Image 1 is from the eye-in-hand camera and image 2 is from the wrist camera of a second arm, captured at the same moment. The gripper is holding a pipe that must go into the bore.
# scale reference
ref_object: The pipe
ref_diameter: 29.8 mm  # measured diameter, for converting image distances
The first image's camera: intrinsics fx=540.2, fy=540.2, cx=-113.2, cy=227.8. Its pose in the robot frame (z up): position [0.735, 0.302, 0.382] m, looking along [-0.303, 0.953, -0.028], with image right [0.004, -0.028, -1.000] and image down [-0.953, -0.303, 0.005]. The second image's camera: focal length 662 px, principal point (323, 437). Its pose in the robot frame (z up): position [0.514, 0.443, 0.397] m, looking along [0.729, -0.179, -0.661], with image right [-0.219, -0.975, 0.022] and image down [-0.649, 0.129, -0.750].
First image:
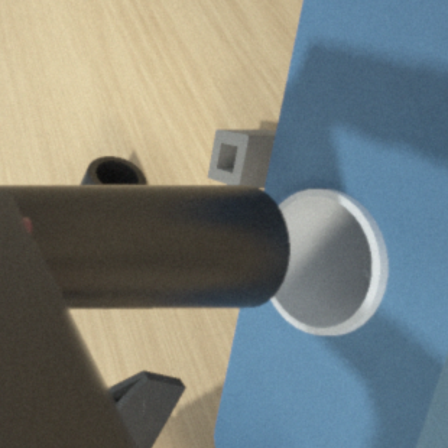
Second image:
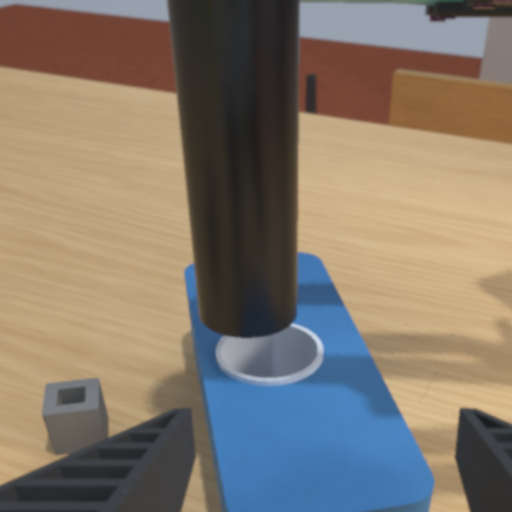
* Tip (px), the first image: (242, 246)
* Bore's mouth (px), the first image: (312, 261)
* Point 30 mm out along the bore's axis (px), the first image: (186, 262)
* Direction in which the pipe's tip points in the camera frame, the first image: [1.00, 0.00, 0.04]
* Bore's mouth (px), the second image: (269, 349)
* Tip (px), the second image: (248, 311)
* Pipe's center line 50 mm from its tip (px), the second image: (240, 139)
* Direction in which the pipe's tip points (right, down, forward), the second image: [-0.03, 0.76, 0.65]
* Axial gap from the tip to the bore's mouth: 13.2 mm
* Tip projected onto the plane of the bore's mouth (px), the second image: (250, 348)
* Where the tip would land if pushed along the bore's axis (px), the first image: (295, 246)

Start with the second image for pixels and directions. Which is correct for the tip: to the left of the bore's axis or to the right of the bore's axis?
Left

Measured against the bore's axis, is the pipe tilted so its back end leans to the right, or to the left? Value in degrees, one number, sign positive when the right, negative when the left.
1

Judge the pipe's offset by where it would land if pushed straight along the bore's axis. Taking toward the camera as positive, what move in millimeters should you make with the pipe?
1.0 mm

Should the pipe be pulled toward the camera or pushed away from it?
pulled

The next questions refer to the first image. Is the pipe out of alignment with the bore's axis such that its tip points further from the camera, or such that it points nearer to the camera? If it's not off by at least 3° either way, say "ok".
ok

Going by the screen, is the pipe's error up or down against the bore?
The error is up on the screen.

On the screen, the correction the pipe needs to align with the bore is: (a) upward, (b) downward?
(b) downward
